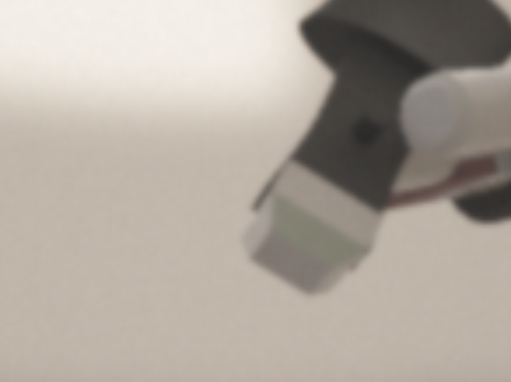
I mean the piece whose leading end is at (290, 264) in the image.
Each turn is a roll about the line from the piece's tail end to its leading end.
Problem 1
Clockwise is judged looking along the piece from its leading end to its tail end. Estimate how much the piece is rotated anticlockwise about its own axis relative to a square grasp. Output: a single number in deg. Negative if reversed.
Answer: +19
